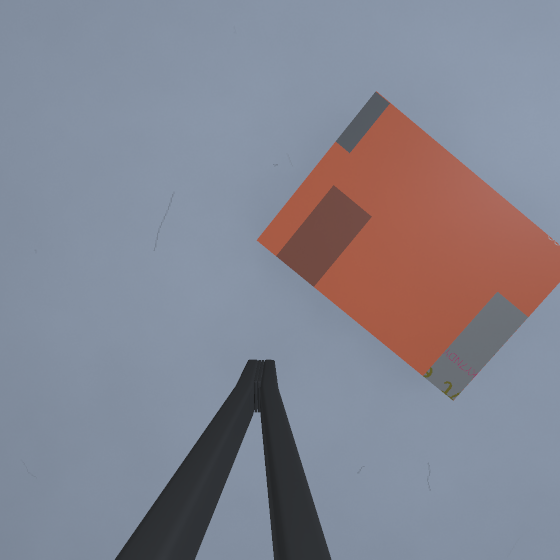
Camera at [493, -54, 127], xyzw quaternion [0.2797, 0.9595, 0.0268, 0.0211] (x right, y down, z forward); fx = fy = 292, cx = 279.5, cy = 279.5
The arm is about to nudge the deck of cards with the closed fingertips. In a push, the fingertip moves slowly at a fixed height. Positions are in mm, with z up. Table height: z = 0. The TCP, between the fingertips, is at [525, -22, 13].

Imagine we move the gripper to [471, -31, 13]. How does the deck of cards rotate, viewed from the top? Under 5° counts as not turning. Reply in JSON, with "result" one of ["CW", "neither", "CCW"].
{"result": "neither"}

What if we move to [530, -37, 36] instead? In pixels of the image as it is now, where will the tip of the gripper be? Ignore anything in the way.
[217, 370]
